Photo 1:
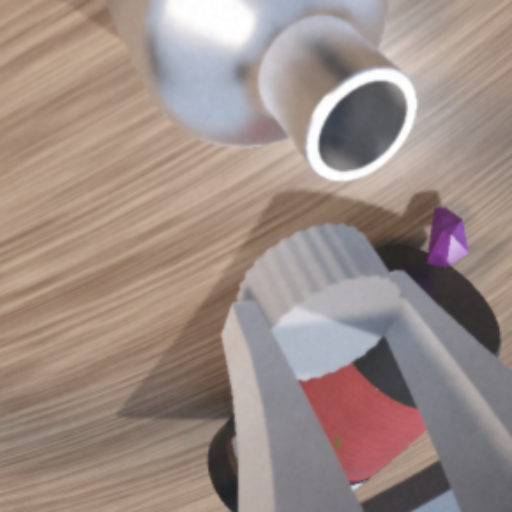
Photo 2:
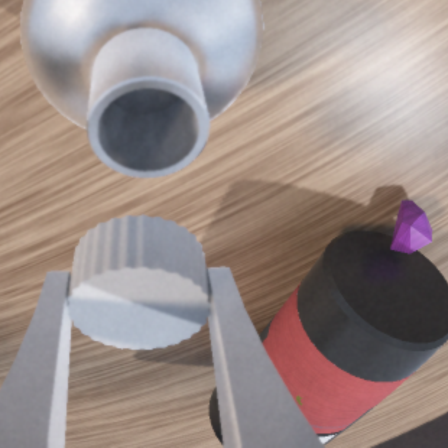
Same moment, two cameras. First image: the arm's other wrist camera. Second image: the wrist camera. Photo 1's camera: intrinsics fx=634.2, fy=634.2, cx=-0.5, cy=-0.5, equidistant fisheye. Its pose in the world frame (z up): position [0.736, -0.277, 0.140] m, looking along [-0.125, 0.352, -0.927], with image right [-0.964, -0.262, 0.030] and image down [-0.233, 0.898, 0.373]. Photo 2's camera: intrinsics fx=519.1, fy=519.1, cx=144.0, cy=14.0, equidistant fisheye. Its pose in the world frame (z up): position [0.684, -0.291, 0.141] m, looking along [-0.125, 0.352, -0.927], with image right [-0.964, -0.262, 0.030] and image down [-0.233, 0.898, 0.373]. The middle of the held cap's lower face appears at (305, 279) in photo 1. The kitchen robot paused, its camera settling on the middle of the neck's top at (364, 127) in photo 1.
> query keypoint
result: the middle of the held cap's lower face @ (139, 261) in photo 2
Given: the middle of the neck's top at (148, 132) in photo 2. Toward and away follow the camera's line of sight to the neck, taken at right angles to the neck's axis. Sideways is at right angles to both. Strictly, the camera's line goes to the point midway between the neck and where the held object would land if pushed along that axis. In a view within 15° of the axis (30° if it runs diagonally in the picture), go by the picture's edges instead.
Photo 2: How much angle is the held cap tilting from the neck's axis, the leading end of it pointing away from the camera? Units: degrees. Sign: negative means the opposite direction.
2

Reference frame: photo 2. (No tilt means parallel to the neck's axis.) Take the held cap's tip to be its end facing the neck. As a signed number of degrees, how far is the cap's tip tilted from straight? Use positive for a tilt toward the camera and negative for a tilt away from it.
-2°

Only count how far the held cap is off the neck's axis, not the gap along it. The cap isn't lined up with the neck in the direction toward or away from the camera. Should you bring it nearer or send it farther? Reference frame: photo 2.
Nearer
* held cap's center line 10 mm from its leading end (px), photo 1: (326, 319)
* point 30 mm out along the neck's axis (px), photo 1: (475, 260)
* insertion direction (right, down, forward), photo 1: [-0.03, -0.37, 0.93]
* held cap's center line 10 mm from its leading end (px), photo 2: (138, 300)
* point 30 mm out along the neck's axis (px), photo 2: (157, 275)
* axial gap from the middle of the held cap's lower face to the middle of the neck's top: 0.7 mm
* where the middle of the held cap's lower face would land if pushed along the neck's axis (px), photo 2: (139, 258)
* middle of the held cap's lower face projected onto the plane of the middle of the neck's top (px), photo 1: (303, 276)
